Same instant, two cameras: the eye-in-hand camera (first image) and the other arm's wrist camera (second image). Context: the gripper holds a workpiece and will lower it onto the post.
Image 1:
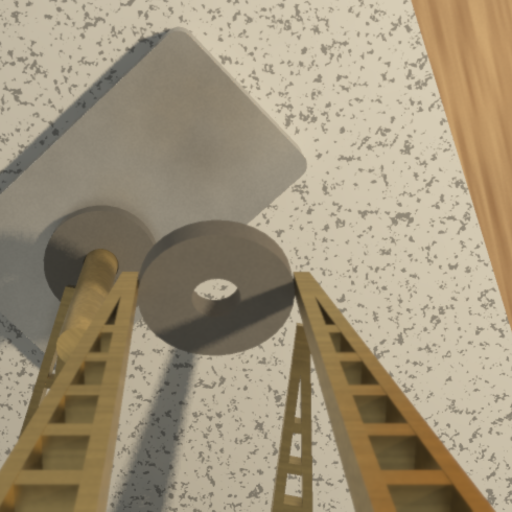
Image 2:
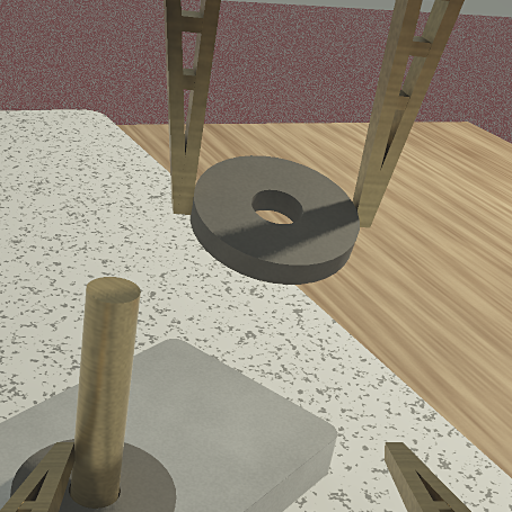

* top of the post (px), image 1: (77, 347)
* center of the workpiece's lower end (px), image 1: (215, 281)
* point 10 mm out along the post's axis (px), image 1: (71, 368)
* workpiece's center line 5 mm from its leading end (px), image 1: (216, 295)
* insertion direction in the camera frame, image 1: [0.00, -0.20, 0.98]
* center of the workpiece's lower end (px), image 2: (271, 226)
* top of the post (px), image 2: (113, 289)
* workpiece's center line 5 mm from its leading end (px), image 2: (276, 210)
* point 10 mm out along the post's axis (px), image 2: (117, 245)
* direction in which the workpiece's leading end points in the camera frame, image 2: [-0.17, 0.72, 0.67]
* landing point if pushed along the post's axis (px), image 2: (266, 253)
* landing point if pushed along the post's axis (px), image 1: (214, 270)
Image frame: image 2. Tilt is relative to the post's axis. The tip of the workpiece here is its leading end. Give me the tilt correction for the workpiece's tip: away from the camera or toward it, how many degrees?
Toward the camera, 16°
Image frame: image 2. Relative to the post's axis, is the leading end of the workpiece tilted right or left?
left
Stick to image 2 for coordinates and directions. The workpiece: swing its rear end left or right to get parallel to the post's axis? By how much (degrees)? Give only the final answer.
4° left
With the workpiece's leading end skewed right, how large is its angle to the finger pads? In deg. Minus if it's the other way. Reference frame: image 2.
-1
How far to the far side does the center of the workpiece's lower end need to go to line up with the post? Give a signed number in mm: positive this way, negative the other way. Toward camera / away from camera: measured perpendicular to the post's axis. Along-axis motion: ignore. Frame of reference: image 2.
-27.1
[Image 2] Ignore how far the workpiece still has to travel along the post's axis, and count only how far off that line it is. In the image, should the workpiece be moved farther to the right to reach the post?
No
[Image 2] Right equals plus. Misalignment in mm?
31.3 mm
